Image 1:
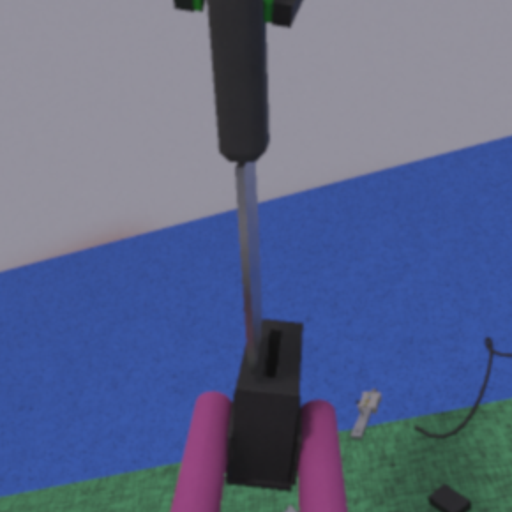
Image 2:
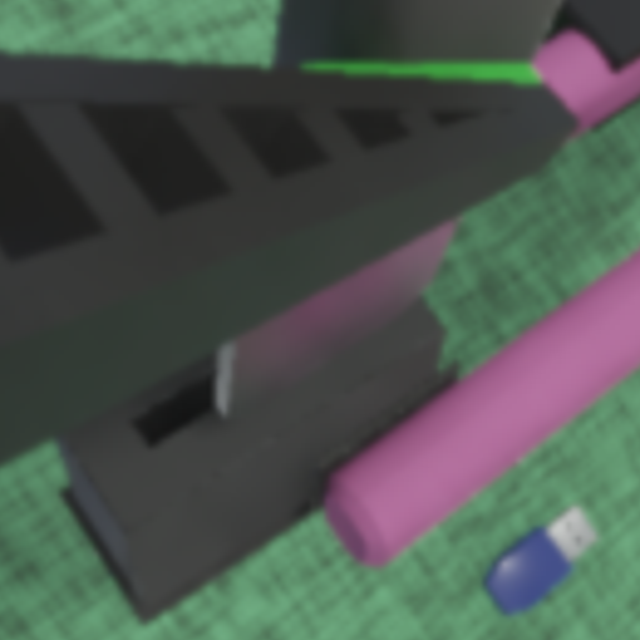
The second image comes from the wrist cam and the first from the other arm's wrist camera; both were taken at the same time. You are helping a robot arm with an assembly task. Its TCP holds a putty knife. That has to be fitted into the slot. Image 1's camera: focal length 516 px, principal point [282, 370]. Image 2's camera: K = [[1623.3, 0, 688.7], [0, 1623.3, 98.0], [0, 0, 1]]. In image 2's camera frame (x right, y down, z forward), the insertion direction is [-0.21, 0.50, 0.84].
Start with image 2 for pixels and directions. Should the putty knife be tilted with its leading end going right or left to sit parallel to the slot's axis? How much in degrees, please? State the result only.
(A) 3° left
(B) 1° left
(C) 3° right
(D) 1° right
C
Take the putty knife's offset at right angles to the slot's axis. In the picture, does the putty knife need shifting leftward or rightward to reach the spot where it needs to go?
It needs shifting leftward.
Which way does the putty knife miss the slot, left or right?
right
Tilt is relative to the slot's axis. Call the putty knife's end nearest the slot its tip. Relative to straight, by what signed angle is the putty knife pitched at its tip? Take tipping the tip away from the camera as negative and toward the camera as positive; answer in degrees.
-5°
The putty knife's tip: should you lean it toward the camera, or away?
toward
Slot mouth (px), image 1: [273, 351]
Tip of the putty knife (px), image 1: [256, 353]
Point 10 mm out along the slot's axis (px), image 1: [275, 322]
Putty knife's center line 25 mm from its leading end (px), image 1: [252, 274]
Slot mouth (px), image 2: [252, 365]
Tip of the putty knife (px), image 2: [320, 362]
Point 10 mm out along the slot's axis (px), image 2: [250, 333]
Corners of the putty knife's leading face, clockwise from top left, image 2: [234, 412], [396, 308], [401, 315], [239, 419]
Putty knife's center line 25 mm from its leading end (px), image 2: [339, 295]
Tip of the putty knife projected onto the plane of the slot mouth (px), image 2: [319, 369]
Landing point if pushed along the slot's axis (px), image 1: [255, 360]
